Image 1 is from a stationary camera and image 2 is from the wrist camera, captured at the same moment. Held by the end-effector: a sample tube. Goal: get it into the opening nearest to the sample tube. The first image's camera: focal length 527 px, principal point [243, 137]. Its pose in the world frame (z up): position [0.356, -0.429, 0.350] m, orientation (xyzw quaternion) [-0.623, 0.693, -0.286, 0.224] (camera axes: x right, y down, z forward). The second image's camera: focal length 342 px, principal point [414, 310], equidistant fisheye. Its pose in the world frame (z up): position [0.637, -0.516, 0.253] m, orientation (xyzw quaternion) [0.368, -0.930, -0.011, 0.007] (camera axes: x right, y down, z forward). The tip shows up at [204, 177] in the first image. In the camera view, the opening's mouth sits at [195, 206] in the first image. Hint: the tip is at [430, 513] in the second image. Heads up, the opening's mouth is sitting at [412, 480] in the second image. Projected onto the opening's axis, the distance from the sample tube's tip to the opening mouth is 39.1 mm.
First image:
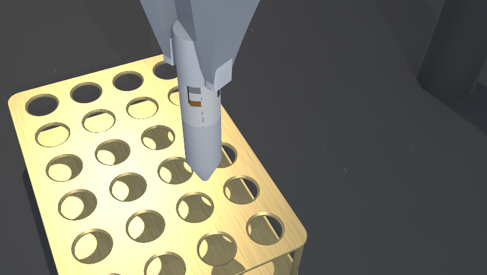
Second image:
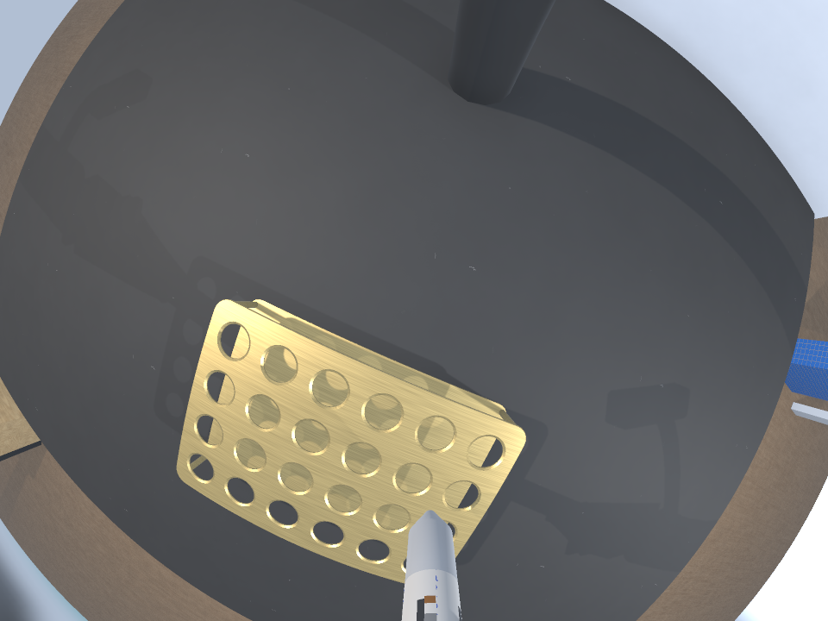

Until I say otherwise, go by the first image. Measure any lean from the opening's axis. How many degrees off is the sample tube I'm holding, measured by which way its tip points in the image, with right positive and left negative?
2°

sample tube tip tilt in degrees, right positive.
2

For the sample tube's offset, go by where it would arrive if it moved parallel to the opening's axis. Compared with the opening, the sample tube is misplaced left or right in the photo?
Right

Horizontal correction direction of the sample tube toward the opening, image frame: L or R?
L

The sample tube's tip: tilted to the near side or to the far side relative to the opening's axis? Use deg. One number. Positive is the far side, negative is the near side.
-1

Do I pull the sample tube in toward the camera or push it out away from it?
Push it out away from the camera, 6.1 mm.

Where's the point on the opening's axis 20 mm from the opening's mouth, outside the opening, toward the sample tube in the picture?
[194, 188]

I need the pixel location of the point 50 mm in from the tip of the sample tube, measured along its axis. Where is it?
[201, 118]

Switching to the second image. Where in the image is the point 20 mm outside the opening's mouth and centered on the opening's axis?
[412, 496]

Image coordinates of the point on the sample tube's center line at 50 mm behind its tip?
[431, 579]

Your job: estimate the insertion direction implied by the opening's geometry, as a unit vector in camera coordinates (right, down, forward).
[0.00, -0.02, 1.00]

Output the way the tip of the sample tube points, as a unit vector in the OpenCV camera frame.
[0.03, -0.03, 1.00]

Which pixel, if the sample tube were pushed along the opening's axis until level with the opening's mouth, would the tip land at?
[427, 479]

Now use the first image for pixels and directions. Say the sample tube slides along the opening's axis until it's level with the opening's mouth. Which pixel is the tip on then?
[205, 214]
